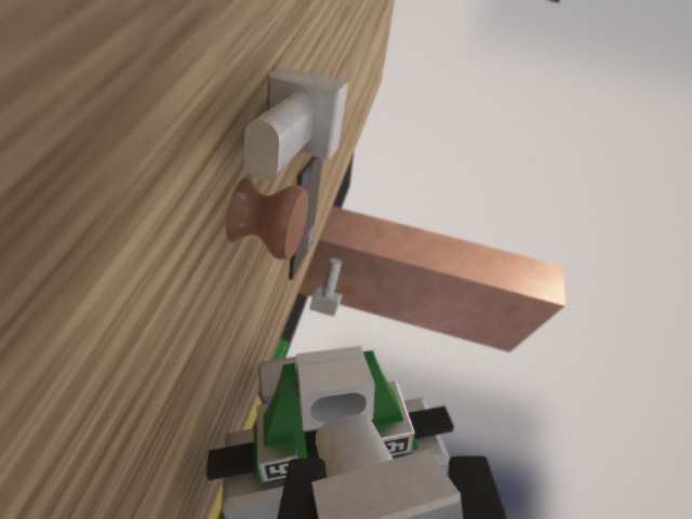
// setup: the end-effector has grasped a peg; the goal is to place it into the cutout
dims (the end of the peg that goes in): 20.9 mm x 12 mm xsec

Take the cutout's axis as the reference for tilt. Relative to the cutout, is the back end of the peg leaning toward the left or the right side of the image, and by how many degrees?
Toward the right side, 5 degrees
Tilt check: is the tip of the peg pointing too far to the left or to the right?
left
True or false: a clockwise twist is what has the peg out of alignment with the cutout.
False
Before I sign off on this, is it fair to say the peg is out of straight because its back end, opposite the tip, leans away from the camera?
No
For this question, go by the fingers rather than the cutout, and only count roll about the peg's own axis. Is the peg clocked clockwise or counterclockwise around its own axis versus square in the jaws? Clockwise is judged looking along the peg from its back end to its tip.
counterclockwise
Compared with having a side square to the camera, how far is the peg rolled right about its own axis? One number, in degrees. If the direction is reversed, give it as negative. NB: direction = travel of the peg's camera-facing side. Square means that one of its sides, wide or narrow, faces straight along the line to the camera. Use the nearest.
+12
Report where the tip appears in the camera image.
(345, 434)
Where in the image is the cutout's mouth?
(338, 407)
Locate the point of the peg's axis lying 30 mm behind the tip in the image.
(367, 490)
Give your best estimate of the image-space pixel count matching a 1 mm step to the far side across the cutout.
1.9
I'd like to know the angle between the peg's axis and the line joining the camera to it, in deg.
31°
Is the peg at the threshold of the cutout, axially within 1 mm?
no
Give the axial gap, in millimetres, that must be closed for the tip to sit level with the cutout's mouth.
12 mm
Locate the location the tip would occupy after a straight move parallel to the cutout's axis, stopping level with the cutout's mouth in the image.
(338, 408)
